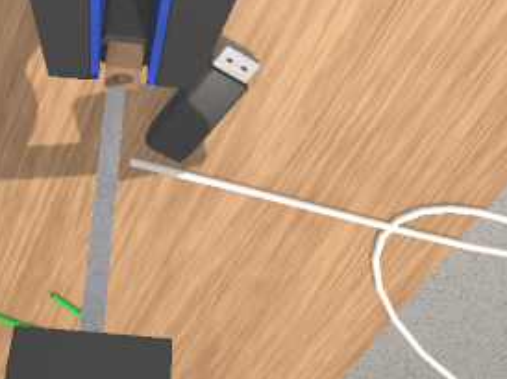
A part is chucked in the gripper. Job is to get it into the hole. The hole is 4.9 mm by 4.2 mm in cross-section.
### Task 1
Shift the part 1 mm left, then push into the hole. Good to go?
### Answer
No. That move goes the wrong way. Shift the part 1 mm right. Then guide it straight in.
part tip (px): [116, 90]
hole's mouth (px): [122, 78]
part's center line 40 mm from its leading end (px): [93, 310]
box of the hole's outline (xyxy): [112, 72, 133, 84]
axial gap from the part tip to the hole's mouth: 3 mm
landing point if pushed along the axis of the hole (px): [117, 78]
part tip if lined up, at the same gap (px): [121, 90]
